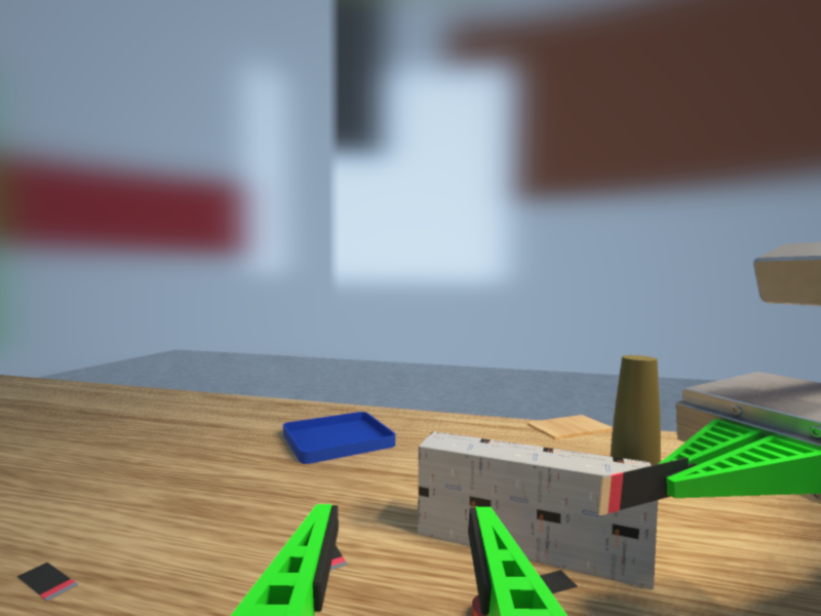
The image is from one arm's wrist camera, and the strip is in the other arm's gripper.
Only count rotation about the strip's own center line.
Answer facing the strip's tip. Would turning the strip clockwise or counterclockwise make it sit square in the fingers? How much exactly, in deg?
counterclockwise, 7.7 degrees
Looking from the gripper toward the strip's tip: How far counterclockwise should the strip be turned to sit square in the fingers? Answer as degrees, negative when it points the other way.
-7.7
